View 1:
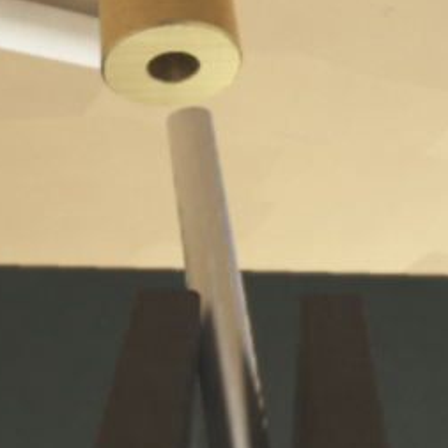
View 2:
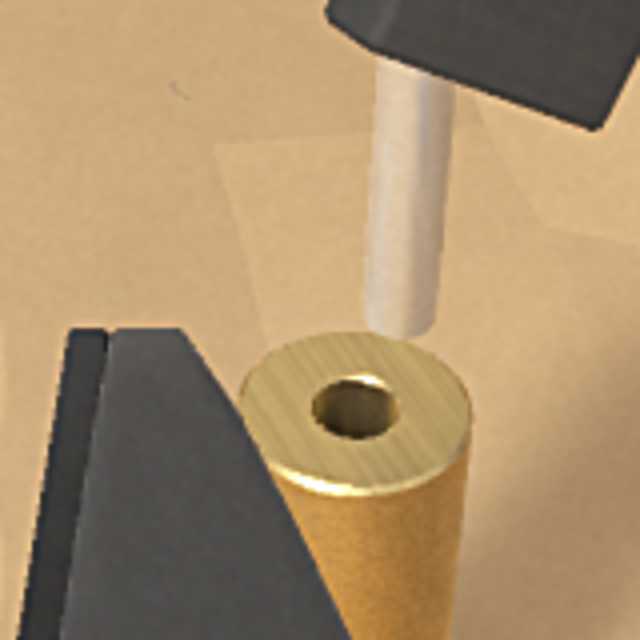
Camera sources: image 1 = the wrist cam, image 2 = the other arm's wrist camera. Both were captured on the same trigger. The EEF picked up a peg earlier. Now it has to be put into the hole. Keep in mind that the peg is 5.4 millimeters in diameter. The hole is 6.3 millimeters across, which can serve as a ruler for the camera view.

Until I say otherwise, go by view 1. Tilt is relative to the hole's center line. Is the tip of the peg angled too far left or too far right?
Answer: Too far left
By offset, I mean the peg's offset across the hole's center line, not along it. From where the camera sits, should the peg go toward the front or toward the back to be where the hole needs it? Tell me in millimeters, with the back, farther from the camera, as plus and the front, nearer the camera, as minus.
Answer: +2.3 mm
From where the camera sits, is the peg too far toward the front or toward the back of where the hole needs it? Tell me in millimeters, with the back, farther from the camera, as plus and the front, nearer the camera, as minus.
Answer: -2.3 mm
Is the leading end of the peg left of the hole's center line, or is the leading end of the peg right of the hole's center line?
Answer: right
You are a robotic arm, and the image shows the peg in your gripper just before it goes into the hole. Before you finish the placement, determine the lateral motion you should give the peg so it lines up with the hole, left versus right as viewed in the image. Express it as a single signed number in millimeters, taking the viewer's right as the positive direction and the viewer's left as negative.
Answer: -1.3 mm
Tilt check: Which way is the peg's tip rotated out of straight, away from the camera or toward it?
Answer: The tip is rotated 2° toward the camera.
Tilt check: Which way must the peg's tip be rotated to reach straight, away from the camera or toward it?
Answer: The tip must be rotated 2° away from the camera.
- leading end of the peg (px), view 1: (189, 119)
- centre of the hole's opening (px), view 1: (173, 68)
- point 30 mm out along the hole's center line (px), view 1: (195, 308)
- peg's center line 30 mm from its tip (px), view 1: (231, 397)
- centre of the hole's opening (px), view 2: (355, 407)
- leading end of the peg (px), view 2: (399, 312)
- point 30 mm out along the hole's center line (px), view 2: (378, 76)
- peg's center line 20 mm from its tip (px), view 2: (416, 95)
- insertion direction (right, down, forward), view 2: [-0.02, 0.73, 0.68]
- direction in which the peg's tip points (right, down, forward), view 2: [-0.02, 0.70, 0.71]
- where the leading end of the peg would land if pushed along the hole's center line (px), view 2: (391, 407)
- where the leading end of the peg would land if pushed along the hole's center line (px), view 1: (182, 55)
